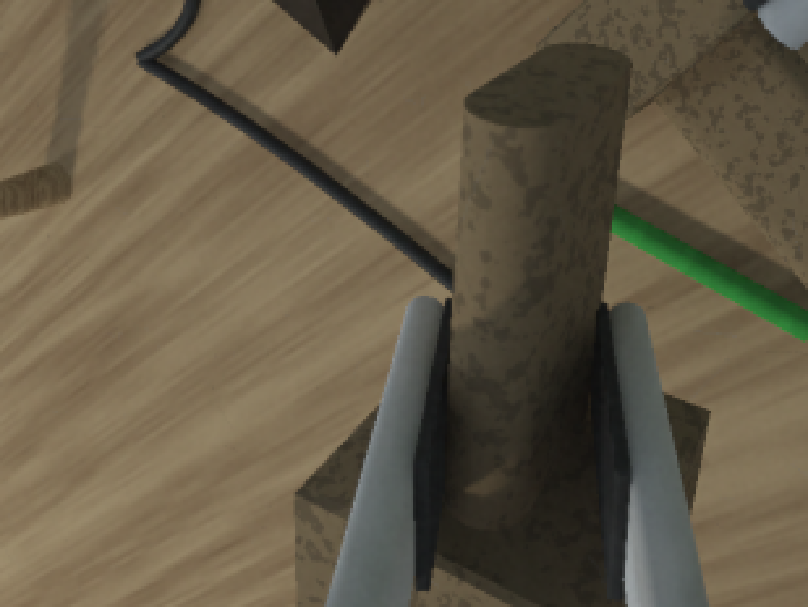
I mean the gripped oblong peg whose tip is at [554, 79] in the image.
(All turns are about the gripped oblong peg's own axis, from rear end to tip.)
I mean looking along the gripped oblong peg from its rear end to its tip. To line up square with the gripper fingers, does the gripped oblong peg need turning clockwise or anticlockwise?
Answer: Clockwise
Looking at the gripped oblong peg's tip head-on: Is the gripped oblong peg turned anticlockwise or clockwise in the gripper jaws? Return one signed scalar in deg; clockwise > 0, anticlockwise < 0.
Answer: +24.7
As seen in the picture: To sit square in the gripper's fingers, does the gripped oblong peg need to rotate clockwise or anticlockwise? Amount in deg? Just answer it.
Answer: 24.7° anticlockwise
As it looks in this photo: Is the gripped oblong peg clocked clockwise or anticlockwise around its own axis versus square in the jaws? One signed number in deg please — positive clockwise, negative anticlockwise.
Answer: +24.7
